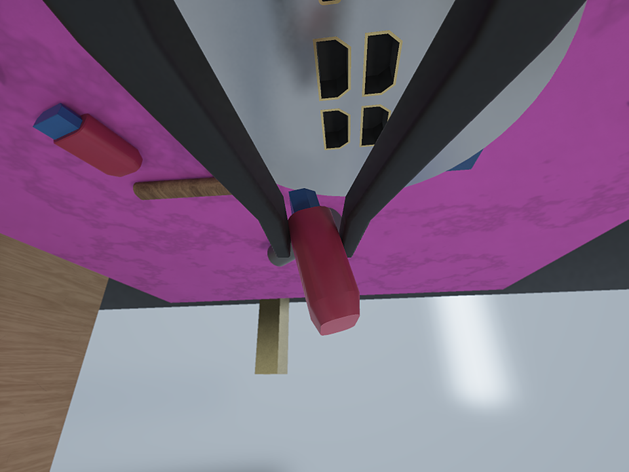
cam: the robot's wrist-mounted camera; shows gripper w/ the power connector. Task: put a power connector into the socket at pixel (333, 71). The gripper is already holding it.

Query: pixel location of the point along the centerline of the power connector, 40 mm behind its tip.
x=331, y=301
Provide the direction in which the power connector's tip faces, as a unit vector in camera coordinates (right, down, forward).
[-0.26, -0.84, 0.47]
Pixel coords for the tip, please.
x=303, y=205
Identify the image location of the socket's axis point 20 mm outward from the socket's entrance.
x=336, y=110
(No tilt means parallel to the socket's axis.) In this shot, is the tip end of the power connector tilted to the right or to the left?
It's tilted to the left.
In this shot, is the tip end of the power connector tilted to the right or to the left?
It's tilted to the left.
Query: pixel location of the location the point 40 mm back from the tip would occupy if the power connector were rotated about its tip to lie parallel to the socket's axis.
x=302, y=307
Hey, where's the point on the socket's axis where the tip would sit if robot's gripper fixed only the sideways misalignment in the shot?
x=339, y=156
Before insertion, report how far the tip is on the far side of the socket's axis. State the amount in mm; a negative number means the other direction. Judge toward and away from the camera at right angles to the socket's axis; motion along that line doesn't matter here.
27.9
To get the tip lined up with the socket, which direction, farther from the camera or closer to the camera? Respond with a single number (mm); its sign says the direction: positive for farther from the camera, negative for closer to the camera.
-27.9
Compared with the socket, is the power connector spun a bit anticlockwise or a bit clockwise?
clockwise
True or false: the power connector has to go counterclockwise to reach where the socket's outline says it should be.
True.
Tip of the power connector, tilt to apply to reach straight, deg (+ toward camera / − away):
3°
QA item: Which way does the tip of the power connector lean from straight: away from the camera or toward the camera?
The tip leans 3° away from the camera.
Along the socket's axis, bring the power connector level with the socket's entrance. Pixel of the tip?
x=303, y=130
